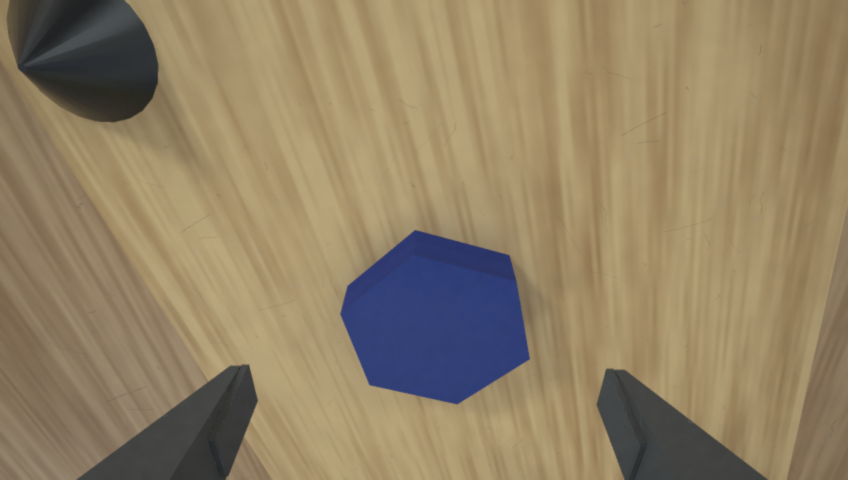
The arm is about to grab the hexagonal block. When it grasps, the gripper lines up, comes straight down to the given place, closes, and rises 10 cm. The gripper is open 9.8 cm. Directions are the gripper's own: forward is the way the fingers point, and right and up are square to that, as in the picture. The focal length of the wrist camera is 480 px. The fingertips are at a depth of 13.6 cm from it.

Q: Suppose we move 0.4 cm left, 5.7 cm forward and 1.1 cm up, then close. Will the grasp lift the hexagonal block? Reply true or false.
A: false

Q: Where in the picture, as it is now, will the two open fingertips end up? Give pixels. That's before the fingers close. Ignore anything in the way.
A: (287, 246) and (548, 248)
